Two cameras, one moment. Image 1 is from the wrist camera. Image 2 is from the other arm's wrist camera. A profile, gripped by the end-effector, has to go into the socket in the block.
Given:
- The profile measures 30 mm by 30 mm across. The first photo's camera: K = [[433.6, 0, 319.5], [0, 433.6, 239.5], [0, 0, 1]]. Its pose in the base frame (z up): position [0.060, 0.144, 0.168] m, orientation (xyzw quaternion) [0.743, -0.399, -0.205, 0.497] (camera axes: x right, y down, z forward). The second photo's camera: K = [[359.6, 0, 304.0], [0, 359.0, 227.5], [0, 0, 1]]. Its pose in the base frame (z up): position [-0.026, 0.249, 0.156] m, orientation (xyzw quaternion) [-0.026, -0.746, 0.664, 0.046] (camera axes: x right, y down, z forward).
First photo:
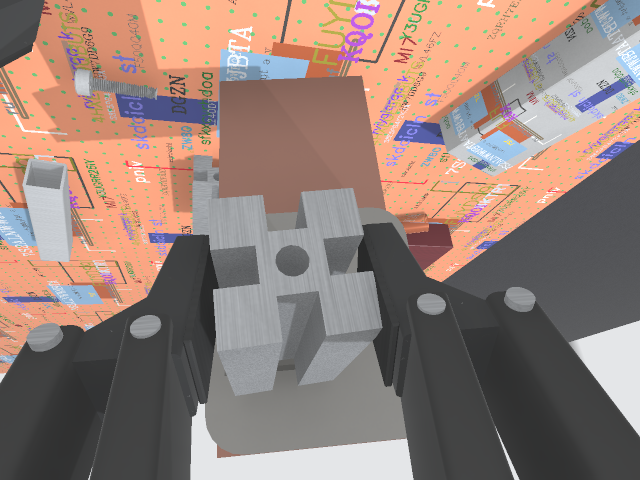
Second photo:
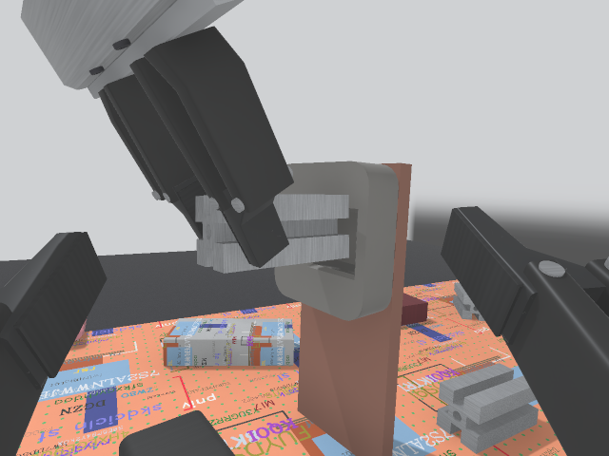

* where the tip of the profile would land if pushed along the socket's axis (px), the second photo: [331, 225]
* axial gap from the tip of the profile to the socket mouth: 1.8 mm

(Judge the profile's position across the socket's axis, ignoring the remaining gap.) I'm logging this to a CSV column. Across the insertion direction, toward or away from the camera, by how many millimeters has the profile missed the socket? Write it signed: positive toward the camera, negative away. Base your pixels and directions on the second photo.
1.2

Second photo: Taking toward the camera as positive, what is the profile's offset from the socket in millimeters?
1.2 mm

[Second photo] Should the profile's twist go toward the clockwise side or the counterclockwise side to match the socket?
clockwise
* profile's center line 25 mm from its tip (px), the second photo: [287, 227]
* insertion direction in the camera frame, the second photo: [0.76, -0.05, 0.65]
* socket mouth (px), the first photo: [277, 317]
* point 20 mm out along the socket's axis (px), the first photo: [273, 298]
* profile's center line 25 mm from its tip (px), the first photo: [282, 317]
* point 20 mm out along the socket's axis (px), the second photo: [301, 243]

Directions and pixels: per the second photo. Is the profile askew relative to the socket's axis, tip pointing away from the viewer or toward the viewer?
toward

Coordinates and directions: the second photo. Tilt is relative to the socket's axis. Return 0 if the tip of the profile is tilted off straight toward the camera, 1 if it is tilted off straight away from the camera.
0

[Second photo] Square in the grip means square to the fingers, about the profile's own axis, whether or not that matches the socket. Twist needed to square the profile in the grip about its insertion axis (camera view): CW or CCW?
CW

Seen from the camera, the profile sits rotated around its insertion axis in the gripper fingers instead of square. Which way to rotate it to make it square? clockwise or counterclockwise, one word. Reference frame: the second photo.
clockwise

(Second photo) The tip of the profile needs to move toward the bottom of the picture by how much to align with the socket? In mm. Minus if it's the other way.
7.6

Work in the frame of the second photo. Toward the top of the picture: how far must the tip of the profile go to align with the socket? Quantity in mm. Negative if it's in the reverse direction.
-7.6
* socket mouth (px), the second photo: [330, 240]

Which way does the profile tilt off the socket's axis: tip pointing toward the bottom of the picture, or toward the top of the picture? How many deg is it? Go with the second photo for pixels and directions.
0°
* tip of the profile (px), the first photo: [278, 339]
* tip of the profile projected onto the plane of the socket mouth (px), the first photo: [279, 340]

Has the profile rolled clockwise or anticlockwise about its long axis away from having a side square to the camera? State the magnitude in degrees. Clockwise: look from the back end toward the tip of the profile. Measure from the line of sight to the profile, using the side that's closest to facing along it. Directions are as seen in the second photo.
4° clockwise
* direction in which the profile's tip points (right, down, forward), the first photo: [-0.13, 0.44, 0.89]
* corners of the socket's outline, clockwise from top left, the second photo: [312, 208], [354, 212], [351, 275], [310, 263]
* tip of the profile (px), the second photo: [328, 225]

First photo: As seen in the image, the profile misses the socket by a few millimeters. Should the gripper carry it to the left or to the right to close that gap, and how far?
To the left, 0.9 mm

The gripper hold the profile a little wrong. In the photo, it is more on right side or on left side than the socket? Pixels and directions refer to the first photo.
Right side
